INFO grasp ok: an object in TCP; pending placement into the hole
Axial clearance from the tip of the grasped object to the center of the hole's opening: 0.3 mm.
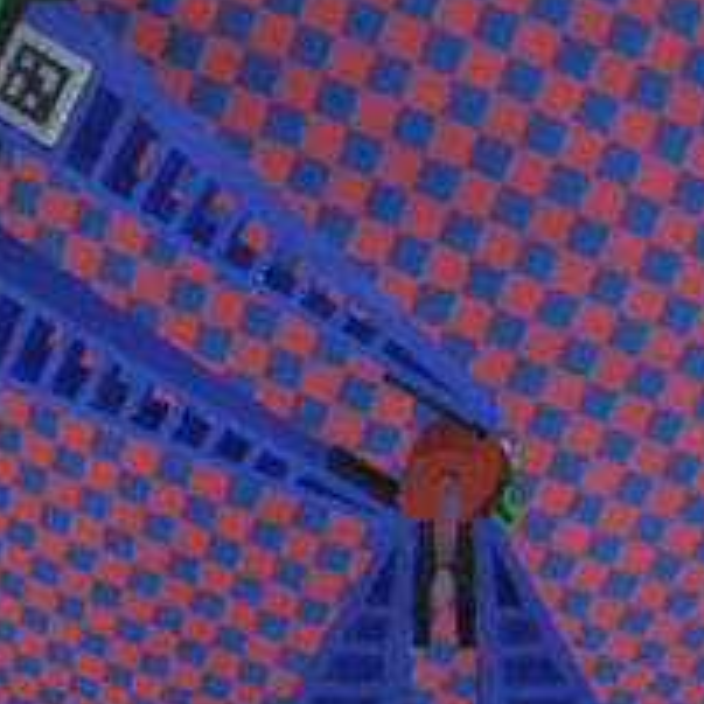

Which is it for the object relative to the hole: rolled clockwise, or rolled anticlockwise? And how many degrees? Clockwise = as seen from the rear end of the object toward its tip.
Hard to tell from this view: probably between 15° clockwise and 31° anticlockwise. I'd look again from closer, or from another side.
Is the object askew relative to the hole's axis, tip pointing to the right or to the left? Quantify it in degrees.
2° left
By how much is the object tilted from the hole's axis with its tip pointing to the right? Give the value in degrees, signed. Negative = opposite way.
-2
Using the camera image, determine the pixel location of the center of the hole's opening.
(448, 480)
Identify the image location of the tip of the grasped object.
(448, 482)
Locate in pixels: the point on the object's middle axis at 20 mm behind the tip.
(446, 523)
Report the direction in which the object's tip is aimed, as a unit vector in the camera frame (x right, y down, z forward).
[0.02, -0.18, 0.98]
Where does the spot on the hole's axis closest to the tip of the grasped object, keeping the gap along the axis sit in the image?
(448, 481)
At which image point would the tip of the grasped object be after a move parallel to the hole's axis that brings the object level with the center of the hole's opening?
(448, 481)
